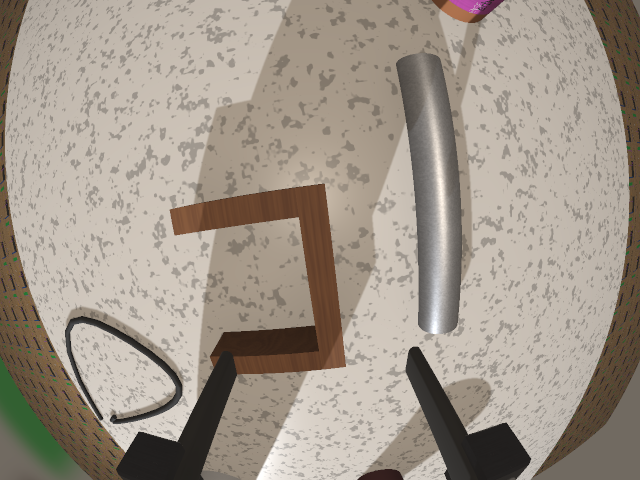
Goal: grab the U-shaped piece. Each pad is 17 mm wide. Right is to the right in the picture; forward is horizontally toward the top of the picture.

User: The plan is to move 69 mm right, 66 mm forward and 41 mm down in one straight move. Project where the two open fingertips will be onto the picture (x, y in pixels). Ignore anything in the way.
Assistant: (374, 210) and (496, 211)

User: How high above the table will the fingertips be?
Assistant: 29 mm

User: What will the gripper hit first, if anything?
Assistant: Nothing

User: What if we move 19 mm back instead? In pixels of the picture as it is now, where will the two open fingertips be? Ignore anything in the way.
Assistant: (241, 391) and (400, 387)

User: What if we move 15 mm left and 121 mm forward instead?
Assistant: (184, 90) and (387, 77)
